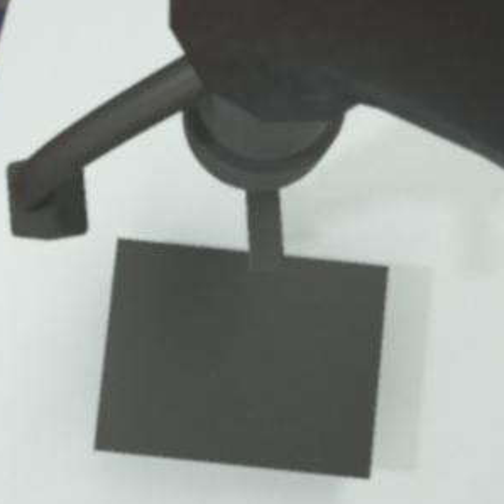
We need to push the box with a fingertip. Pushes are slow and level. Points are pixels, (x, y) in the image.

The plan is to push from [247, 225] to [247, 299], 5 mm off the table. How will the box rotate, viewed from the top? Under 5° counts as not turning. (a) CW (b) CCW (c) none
c
